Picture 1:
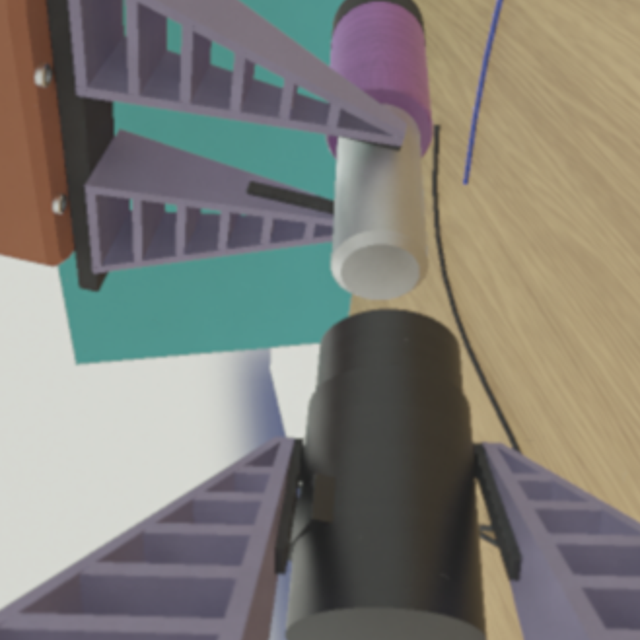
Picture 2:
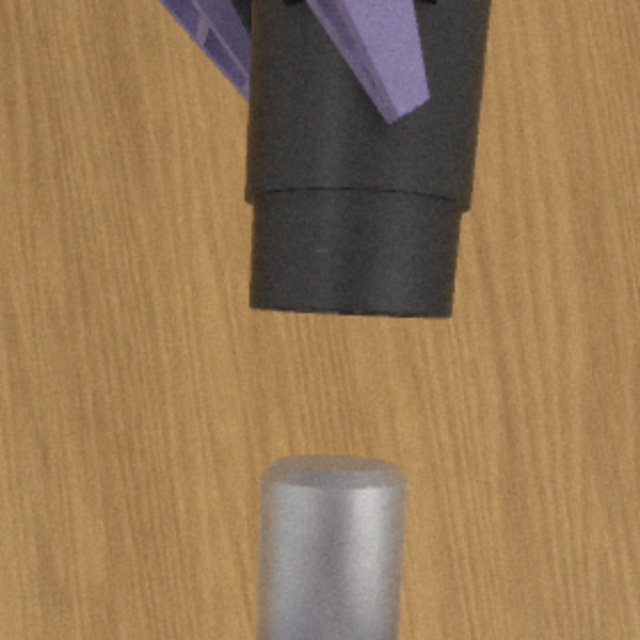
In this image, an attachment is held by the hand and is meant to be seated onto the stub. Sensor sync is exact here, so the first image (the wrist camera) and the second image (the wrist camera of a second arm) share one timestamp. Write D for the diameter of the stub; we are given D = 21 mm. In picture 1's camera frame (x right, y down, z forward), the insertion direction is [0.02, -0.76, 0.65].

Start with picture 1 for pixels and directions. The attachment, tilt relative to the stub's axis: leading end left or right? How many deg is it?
Right, 1°
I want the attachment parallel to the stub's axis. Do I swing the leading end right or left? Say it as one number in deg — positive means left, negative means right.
1
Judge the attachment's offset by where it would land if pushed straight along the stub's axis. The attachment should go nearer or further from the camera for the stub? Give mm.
Nearer, 2 mm.
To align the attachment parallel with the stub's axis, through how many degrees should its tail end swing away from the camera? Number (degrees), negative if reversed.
-1
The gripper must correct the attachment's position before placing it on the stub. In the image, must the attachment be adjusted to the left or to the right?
To the left
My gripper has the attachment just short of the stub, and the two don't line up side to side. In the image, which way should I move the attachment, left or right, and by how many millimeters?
Left, 2 mm
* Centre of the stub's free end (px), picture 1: [380, 273]
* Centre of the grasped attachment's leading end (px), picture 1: [389, 353]
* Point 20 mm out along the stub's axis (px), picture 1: [380, 345]
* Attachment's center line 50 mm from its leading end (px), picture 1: [385, 612]
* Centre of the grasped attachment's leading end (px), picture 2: [349, 313]
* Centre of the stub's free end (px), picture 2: [333, 462]
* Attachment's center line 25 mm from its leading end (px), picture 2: [362, 117]
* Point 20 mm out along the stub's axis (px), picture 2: [339, 316]
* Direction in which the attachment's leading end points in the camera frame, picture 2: [-0.05, 0.97, 0.25]
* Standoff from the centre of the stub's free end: 20 mm
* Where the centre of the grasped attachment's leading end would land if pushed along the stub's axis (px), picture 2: [342, 460]
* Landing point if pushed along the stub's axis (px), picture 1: [388, 279]
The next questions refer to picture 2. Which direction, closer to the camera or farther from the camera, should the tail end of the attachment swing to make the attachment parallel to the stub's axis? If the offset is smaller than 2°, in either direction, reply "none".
none
